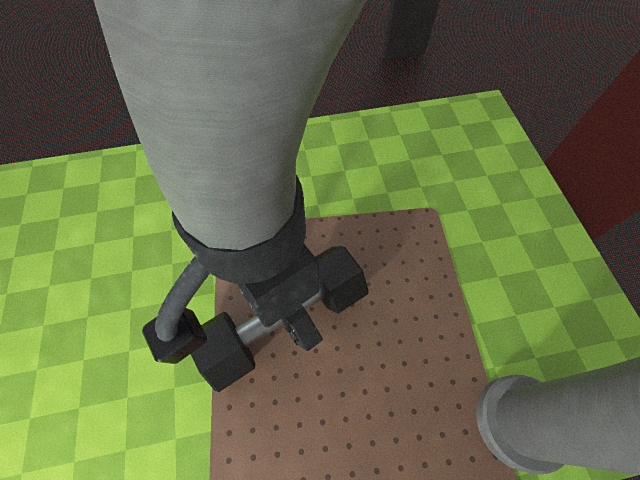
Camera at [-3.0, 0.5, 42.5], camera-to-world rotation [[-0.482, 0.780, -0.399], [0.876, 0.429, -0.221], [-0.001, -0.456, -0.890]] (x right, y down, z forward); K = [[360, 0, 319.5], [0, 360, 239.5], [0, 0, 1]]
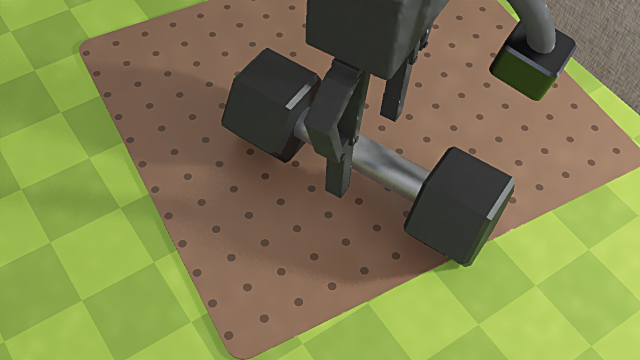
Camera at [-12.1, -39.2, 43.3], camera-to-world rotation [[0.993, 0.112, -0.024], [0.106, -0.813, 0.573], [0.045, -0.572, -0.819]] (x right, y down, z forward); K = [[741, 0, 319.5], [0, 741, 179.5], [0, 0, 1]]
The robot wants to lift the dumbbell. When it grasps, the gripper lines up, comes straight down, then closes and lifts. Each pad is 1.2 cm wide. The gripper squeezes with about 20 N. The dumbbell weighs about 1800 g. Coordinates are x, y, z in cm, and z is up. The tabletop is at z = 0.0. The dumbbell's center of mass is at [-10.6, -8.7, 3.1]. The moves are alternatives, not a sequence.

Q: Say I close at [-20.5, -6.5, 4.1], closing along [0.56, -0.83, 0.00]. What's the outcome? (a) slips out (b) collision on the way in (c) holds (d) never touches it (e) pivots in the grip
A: a

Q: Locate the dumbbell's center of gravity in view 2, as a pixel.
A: [364, 155]

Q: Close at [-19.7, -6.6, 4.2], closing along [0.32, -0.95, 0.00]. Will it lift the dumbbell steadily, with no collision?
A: No
